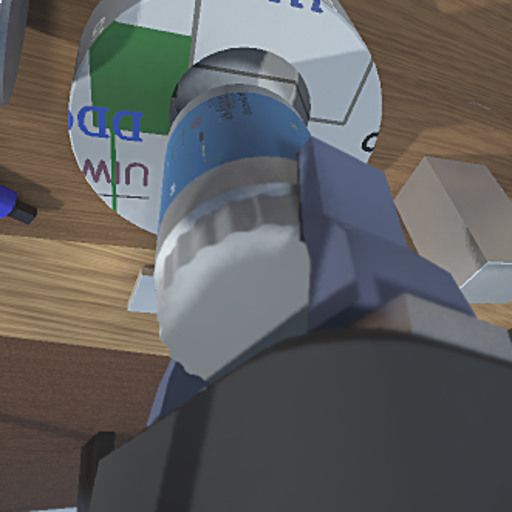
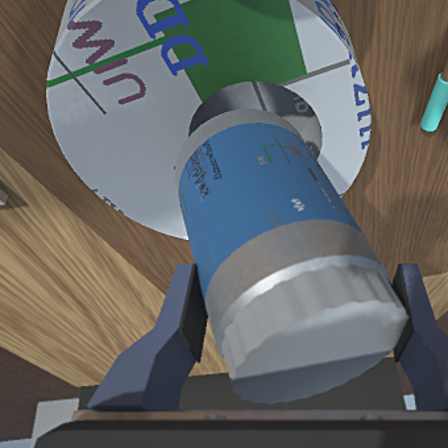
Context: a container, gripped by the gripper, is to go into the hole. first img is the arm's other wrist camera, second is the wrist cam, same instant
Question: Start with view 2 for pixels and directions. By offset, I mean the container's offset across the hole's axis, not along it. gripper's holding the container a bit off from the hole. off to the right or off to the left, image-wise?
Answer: to the left
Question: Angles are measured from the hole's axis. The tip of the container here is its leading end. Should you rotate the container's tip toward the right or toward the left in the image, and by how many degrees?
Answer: Toward the right, 12°
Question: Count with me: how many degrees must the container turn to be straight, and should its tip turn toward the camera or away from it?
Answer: 9 degrees, toward the camera.
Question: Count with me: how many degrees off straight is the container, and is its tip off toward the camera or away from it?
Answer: 9 degrees, away from the camera.
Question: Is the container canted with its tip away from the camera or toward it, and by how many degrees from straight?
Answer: Tip away from the camera, 9°
